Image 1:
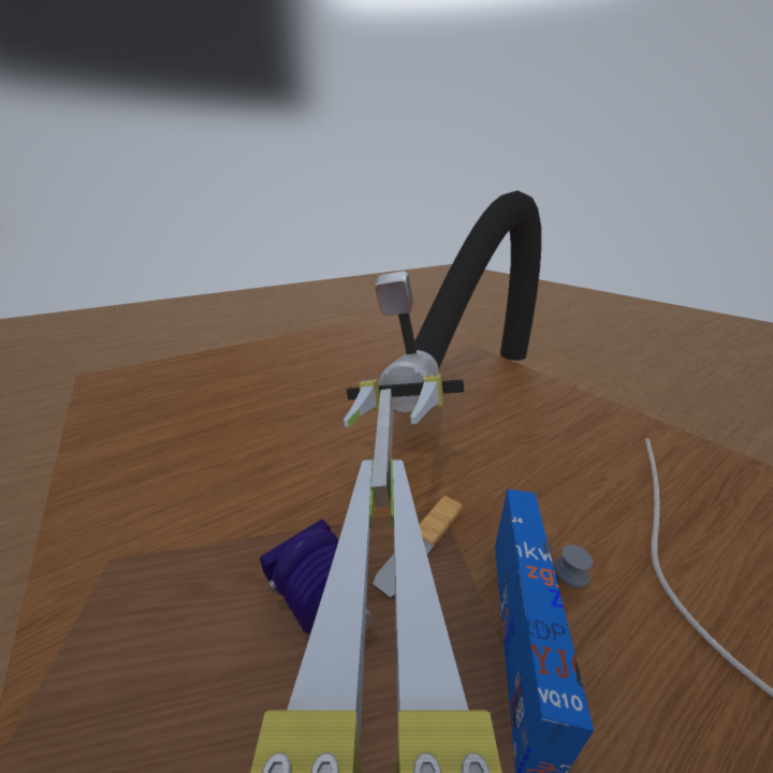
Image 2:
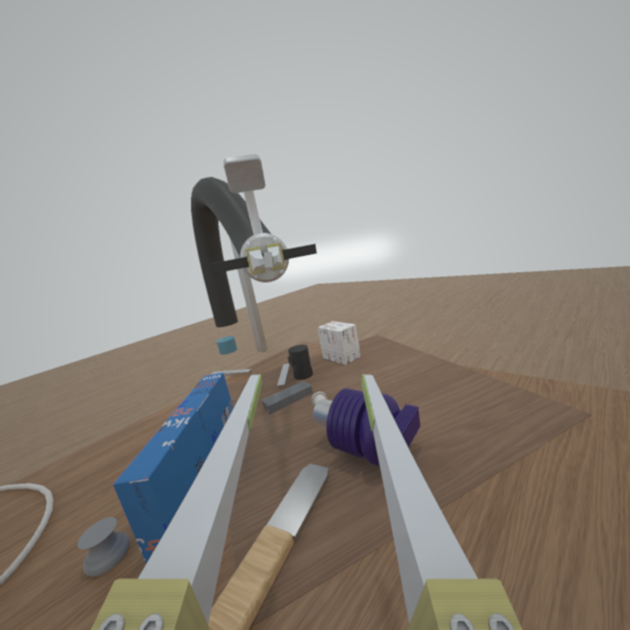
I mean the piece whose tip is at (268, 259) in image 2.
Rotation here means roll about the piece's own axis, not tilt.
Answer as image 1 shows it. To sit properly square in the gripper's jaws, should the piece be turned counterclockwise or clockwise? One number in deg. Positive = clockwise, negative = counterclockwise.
9
